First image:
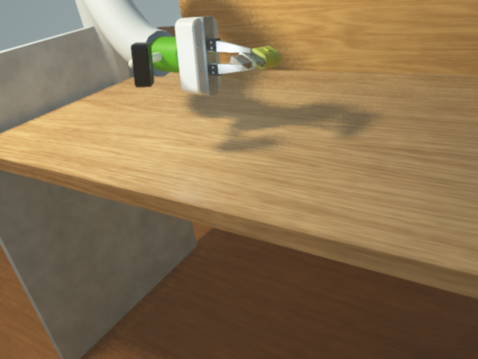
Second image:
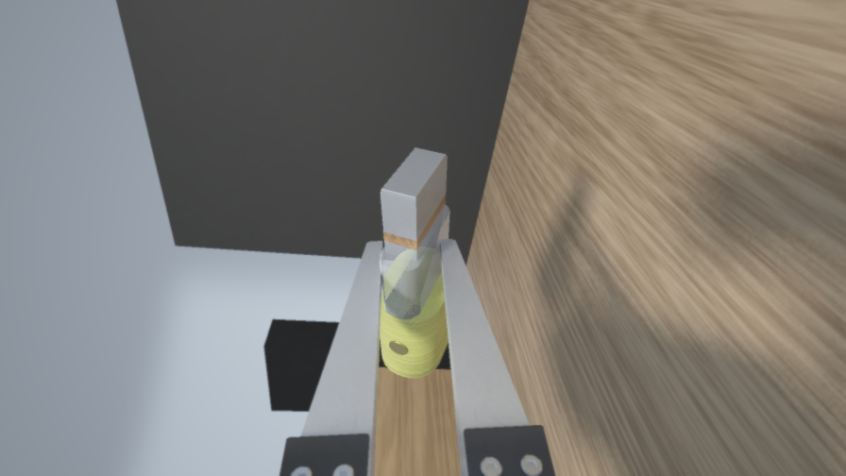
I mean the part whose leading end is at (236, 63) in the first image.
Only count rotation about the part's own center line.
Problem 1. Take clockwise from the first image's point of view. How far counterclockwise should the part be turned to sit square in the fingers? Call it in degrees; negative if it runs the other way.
25
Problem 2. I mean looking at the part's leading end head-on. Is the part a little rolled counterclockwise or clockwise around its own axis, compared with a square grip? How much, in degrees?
Clockwise, 25°
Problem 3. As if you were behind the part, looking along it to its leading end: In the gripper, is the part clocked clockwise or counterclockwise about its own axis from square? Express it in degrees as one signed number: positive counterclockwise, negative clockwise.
25
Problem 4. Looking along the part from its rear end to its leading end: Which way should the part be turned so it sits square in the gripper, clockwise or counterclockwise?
Clockwise
